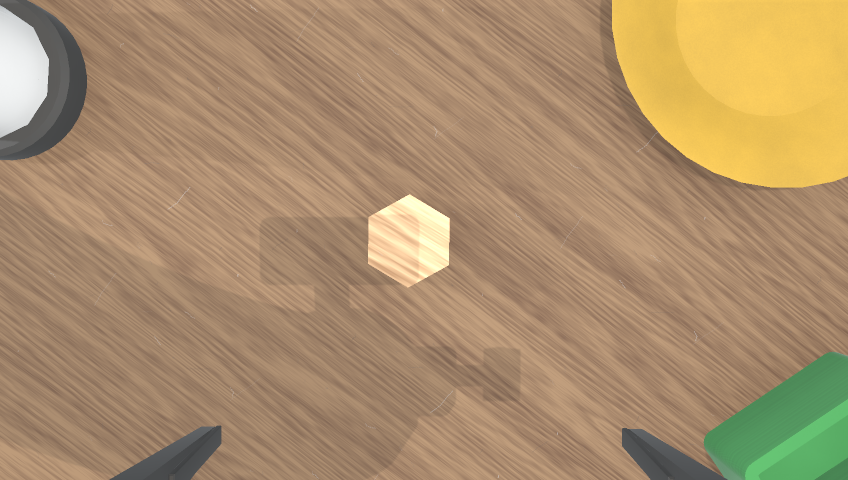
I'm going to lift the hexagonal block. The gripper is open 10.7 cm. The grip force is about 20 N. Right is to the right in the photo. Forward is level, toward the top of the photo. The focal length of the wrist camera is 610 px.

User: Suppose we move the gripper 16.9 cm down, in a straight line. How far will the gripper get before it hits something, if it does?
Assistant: All the way

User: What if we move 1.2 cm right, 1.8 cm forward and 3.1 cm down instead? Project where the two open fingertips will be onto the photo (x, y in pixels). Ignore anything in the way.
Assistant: (291, 343) and (628, 345)

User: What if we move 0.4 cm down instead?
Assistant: (226, 430) and (616, 432)

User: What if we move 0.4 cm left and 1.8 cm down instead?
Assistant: (228, 413) and (588, 415)

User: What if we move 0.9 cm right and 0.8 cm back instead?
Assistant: (255, 462) and (654, 464)

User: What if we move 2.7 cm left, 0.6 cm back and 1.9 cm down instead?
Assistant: (151, 432) and (510, 434)

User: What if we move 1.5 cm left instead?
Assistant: (164, 434) and (564, 436)
